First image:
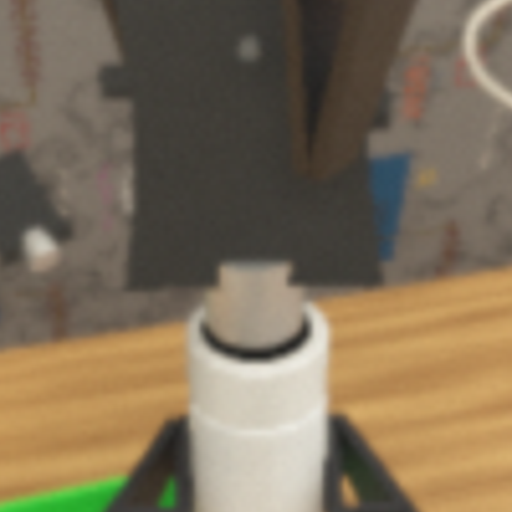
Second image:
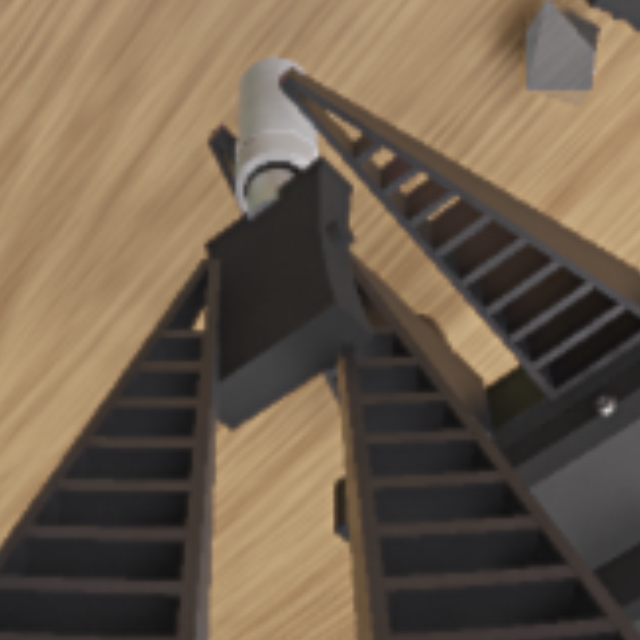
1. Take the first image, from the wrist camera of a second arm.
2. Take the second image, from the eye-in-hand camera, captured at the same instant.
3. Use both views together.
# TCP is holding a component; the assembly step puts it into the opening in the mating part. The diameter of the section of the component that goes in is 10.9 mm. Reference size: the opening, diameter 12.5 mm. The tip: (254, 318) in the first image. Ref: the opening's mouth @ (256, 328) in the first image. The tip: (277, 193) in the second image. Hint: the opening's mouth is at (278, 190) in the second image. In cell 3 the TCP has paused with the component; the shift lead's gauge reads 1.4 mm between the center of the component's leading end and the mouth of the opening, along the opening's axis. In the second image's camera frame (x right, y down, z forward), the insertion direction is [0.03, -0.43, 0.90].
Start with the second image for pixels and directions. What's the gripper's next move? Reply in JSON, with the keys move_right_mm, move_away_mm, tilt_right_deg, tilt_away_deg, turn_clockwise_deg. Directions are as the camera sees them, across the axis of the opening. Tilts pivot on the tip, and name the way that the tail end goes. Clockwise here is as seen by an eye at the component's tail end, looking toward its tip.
{"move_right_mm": 0.2, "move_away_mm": 0.0, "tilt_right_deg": 0, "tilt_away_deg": 0, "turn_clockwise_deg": 0}
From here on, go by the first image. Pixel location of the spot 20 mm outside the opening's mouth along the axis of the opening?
(254, 173)
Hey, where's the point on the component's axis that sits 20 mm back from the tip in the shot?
(251, 161)
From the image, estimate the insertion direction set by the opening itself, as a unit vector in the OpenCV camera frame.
[0.03, 0.84, 0.54]
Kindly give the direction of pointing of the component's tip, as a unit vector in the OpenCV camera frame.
[0.04, 0.84, 0.54]
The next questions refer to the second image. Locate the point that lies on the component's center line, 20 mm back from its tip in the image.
(278, 257)
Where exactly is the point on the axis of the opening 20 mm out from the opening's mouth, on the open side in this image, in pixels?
(280, 252)
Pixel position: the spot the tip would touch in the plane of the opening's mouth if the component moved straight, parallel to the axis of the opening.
(276, 190)
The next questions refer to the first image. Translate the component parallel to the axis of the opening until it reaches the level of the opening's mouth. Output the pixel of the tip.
(255, 327)
